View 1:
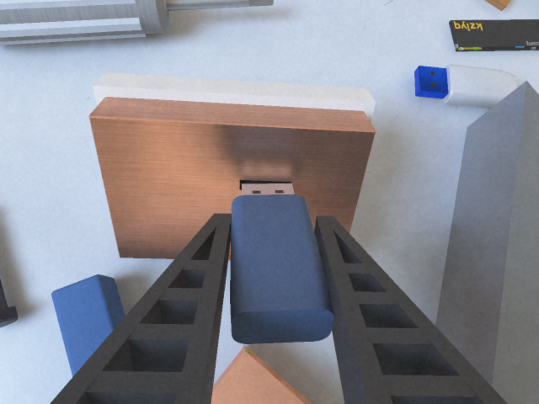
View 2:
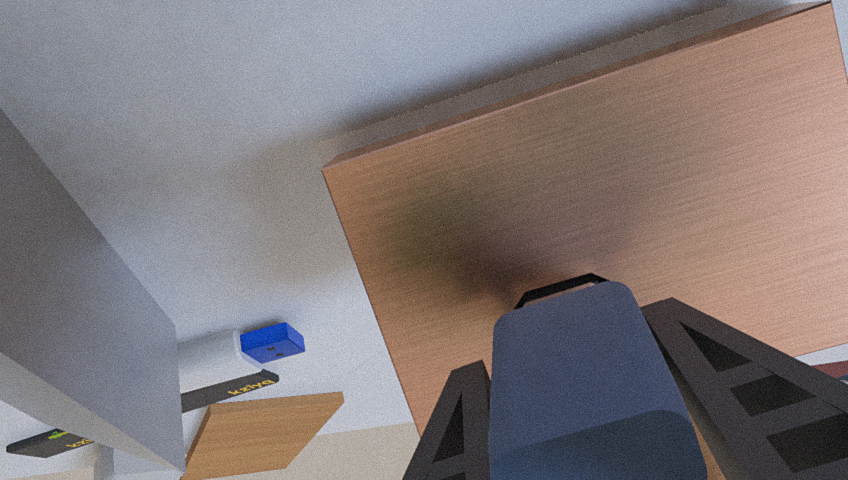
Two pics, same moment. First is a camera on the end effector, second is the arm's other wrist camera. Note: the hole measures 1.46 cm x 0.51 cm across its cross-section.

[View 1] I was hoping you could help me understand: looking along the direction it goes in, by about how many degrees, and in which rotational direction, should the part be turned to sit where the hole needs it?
2° clockwise

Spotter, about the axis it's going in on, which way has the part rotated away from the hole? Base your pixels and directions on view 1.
Counterclockwise

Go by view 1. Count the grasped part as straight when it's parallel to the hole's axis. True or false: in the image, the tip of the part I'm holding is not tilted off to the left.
False

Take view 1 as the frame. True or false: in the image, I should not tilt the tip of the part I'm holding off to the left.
True

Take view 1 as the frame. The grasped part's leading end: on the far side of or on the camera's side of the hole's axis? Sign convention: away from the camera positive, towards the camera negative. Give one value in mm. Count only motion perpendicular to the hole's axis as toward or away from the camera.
-1

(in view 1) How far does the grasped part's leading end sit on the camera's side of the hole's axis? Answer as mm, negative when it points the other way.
+1

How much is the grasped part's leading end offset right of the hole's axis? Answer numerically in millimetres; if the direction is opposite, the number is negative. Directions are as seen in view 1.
0
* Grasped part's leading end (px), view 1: (266, 189)
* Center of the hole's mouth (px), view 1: (265, 188)
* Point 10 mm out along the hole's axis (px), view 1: (266, 209)
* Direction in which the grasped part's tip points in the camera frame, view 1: [-0.07, -0.59, 0.81]
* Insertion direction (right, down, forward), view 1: [-0.04, -0.58, 0.81]
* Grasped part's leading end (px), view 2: (562, 306)
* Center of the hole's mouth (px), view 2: (562, 297)
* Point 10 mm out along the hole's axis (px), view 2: (570, 321)
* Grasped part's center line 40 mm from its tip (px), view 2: (591, 447)
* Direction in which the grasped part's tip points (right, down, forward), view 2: [0.10, -0.26, 0.96]
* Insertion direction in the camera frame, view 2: [0.07, -0.25, 0.96]
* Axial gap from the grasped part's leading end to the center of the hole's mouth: 2 mm
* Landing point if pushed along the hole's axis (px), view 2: (561, 302)
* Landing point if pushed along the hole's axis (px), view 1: (266, 186)

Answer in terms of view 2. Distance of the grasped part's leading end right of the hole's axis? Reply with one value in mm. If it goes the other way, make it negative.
0

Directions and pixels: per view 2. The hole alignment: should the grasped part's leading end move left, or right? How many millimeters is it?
0 mm
